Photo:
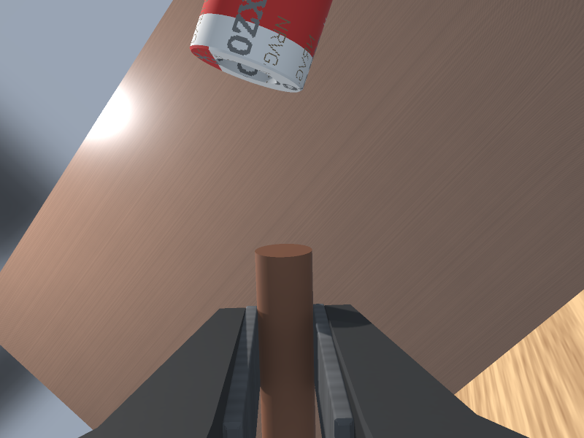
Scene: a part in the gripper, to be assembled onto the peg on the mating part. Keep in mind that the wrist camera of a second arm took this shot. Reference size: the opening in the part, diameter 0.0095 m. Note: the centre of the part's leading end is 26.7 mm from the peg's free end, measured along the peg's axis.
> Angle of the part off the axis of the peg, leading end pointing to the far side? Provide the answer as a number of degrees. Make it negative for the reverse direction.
-5
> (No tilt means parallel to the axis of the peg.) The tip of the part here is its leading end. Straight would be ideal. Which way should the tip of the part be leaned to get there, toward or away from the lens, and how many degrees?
Away from the lens, 5°
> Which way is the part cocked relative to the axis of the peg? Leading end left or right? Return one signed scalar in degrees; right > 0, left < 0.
-20
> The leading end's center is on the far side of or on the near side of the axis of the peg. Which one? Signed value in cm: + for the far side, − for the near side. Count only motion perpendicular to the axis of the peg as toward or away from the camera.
0.2
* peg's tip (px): (283, 250)
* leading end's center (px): (246, 71)
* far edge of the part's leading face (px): (246, 81)
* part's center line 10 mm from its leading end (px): (268, 5)
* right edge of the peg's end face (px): (311, 249)
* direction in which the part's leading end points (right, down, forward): [-0.32, 0.94, 0.07]
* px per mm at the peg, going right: 6.5
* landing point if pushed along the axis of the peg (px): (253, 248)
